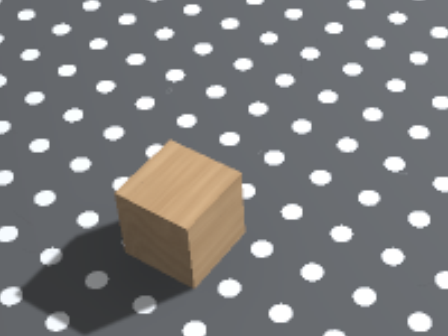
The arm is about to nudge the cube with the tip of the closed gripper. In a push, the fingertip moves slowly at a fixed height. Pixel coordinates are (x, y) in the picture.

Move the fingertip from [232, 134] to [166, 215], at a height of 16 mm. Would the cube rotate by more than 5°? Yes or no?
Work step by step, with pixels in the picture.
In the picture, it goes mostly down.
The center of mass is at [182, 213]. Projected to the push's height, it's at [182, 218].
The push's line passes left of the center of mass.
Pushing down, left of the center of mass, turns it counterclockwise.
Answer: Yes
